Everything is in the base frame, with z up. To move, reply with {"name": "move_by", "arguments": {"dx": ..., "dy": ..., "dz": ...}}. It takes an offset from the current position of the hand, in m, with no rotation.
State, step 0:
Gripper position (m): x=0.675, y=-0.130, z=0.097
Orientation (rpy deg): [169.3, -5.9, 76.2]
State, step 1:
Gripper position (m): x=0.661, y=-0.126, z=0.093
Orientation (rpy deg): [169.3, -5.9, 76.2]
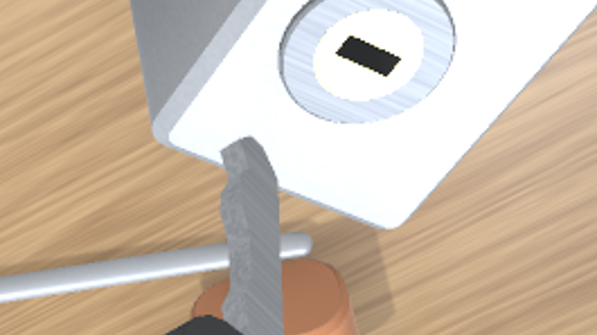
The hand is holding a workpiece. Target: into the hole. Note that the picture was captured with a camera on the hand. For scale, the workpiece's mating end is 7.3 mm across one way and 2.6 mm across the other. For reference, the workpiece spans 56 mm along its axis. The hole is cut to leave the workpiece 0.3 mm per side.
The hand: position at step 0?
x=0.675, y=-0.130, z=0.097

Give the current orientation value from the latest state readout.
[169.3, -5.9, 76.2]

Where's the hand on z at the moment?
0.093 m
